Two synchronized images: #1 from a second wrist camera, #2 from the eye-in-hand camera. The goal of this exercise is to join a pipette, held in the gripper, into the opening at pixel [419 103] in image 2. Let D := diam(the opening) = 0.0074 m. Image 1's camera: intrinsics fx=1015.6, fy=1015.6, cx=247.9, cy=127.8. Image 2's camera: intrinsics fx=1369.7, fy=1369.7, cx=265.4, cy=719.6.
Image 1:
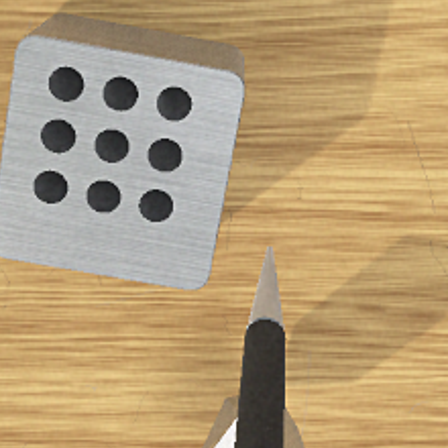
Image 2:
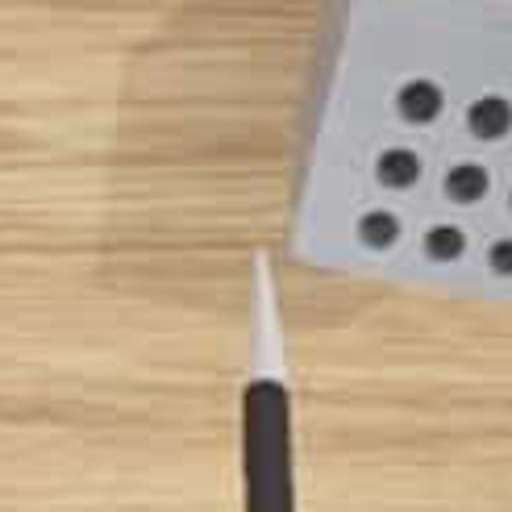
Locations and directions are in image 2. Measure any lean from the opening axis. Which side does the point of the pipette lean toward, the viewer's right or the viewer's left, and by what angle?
The viewer's left, 3°
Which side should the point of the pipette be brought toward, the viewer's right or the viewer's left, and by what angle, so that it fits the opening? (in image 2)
The viewer's right, 3°
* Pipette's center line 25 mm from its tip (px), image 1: (266, 313)
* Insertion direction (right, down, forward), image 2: [0.03, -0.80, 0.59]
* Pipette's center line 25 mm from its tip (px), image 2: (264, 359)
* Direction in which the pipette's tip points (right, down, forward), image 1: [0.04, -0.29, 0.96]
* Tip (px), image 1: (269, 249)
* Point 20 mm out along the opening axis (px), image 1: (148, 238)
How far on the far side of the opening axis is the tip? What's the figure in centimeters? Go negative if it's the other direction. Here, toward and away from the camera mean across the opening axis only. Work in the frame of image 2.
0.15
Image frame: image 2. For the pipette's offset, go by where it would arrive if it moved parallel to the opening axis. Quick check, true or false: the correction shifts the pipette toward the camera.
True
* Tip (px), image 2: (259, 251)
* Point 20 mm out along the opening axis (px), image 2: (424, 177)
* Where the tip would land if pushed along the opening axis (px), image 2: (267, 116)
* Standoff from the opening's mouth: 3.47 cm
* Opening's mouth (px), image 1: (156, 205)
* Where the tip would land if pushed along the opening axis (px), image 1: (264, 191)
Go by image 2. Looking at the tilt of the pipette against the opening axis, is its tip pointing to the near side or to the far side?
Far side
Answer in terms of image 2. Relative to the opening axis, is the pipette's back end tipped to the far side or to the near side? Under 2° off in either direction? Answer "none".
Near side
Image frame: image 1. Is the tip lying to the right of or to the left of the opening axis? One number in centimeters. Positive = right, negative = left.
2.28
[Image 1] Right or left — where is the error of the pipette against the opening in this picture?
Right
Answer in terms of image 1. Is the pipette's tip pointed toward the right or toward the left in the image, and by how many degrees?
Toward the right, 3°
